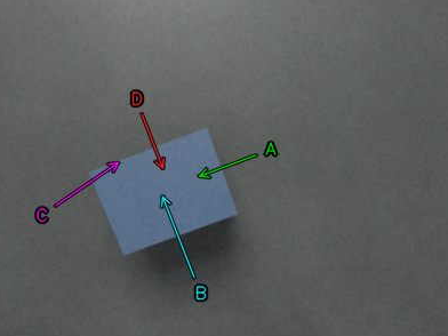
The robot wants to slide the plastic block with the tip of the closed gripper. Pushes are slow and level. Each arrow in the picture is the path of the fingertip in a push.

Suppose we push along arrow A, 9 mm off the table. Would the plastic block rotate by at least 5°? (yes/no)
no
